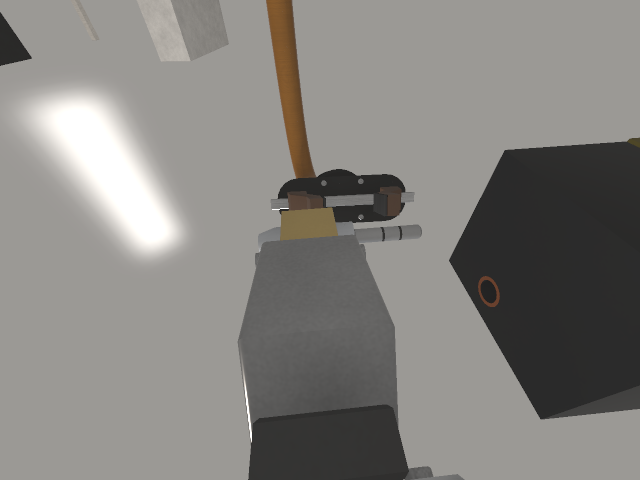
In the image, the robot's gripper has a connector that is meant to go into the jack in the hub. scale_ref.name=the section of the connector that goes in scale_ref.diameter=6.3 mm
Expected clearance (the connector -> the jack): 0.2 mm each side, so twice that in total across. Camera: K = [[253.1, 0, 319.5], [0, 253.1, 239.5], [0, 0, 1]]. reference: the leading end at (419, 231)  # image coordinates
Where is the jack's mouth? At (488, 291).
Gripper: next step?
Shift the connector 23 mm down in the image and 37 mm towards the camera. Then push it straight in.
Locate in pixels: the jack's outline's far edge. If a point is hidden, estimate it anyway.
(480, 290)
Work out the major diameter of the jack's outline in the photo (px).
24
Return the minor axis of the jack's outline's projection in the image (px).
15
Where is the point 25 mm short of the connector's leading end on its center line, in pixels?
(363, 235)
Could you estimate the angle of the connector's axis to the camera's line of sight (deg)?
68
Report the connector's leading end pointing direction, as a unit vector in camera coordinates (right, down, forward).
[1.00, -0.08, 0.01]
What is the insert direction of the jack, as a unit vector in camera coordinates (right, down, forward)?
[1.00, -0.08, 0.03]
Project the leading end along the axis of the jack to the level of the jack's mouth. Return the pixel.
(423, 231)
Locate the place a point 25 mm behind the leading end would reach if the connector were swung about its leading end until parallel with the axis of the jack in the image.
(364, 235)
